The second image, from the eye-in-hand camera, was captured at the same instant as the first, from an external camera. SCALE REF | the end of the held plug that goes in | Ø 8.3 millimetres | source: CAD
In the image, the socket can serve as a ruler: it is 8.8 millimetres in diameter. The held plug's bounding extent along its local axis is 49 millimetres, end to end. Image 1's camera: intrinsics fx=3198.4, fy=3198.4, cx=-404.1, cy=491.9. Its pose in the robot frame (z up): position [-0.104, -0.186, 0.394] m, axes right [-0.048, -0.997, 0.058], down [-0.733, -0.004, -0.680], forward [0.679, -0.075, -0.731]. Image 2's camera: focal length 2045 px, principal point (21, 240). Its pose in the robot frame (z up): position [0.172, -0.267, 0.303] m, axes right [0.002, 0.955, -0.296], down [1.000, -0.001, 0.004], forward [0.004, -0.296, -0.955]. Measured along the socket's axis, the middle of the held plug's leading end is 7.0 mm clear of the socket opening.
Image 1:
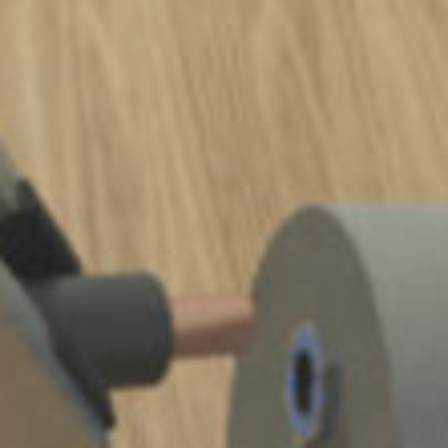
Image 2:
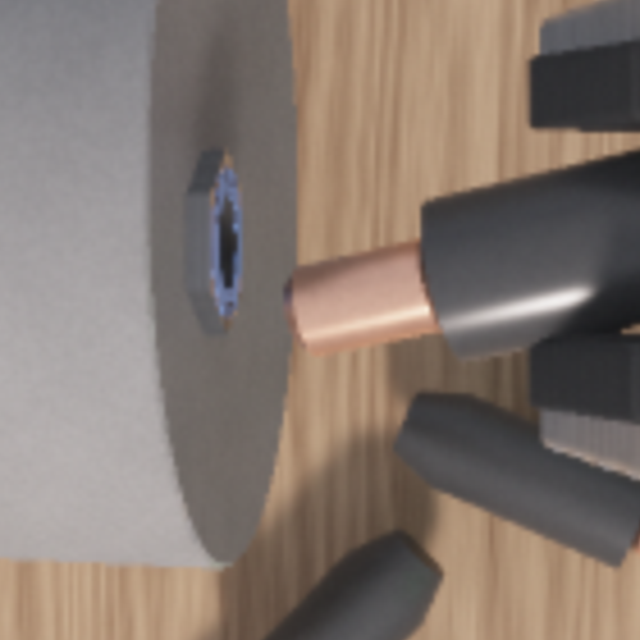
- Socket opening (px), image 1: (303, 383)
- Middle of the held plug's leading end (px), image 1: (246, 322)
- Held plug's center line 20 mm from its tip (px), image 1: (102, 332)
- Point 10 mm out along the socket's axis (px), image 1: (224, 382)
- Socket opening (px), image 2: (227, 242)
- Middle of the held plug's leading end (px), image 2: (294, 314)
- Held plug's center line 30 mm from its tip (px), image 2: (632, 239)
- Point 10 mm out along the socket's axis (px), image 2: (335, 242)
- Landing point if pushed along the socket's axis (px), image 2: (218, 313)
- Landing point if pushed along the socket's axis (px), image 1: (300, 322)

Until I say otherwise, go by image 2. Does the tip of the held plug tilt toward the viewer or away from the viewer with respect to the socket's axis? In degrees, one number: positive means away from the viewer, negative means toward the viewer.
7

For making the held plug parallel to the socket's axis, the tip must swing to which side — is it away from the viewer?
No

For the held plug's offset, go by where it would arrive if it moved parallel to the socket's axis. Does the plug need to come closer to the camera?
No.

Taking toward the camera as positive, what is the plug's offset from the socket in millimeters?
4.1 mm

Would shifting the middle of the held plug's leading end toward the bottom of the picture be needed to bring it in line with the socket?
No

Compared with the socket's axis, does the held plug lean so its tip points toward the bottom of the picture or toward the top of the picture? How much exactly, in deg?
Down, 13 deg

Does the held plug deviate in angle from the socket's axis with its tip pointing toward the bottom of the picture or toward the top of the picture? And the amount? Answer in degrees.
Down, 13 deg

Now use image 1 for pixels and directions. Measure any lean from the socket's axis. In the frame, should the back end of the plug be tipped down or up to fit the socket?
up

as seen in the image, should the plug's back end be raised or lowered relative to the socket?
it should be raised.

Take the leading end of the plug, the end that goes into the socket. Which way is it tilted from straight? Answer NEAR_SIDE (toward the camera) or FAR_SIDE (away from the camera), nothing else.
FAR_SIDE

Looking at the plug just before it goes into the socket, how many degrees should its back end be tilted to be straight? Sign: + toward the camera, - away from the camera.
-14°
